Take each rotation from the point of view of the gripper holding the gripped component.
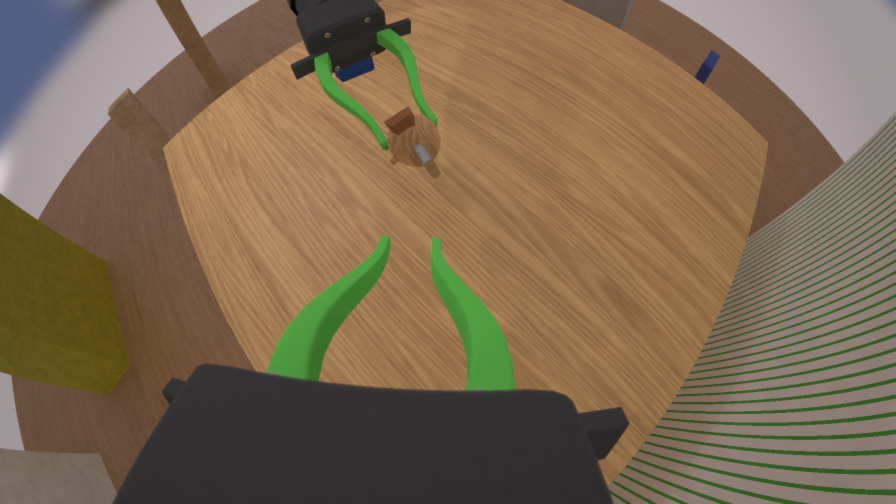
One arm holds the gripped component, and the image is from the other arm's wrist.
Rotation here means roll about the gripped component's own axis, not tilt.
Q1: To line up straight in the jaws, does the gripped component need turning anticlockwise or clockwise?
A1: anticlockwise

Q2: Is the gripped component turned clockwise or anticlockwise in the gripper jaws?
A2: clockwise
